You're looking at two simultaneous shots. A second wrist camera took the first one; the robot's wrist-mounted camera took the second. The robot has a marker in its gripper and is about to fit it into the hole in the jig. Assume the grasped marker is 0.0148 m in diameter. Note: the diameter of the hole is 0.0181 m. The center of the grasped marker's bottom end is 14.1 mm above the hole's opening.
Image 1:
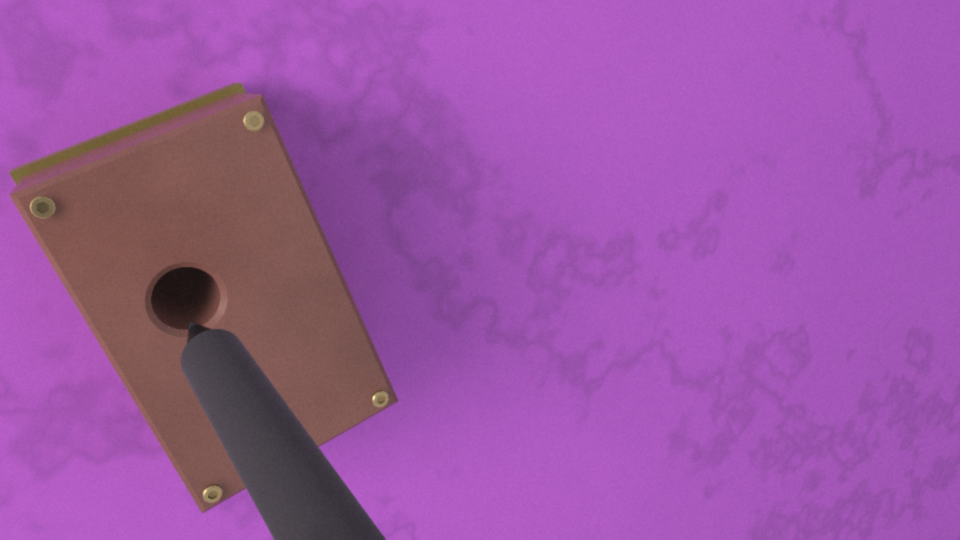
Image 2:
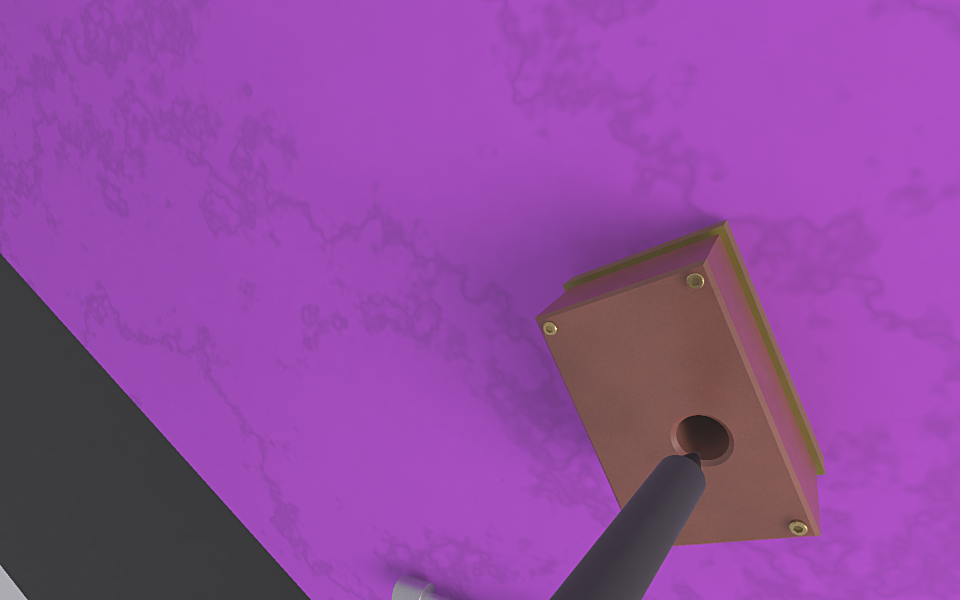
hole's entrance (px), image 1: (187, 299)
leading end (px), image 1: (191, 324)
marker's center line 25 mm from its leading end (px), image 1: (217, 365)
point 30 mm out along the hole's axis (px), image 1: (200, 330)
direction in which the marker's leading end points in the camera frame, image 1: [-0.54, -0.33, 0.77]
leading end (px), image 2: (697, 453)
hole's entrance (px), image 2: (701, 440)
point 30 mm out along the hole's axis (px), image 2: (689, 487)
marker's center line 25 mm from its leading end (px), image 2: (676, 484)
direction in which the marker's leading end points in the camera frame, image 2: [0.57, -0.15, 0.81]
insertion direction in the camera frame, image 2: [0.46, -0.29, 0.84]
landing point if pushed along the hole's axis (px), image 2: (702, 432)
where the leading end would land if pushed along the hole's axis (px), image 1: (186, 310)
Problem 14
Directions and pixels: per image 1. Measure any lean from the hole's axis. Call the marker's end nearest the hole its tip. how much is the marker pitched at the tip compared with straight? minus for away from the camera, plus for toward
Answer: +9.4°
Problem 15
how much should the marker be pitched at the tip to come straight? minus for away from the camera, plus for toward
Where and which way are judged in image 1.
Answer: -9.4°
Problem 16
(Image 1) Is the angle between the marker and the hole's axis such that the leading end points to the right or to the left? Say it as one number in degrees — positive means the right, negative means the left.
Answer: -4.3
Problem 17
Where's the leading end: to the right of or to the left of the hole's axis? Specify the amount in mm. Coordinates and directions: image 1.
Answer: 1 mm left
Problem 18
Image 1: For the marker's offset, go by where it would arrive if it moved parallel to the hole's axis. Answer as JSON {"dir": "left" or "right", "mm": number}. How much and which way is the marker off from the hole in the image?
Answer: {"dir": "left", "mm": 1}
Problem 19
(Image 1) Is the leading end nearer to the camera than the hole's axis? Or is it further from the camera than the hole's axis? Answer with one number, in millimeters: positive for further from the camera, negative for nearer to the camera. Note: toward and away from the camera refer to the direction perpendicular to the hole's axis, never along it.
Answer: 3
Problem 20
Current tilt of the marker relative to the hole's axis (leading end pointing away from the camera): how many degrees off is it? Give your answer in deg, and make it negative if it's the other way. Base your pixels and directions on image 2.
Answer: 6.4
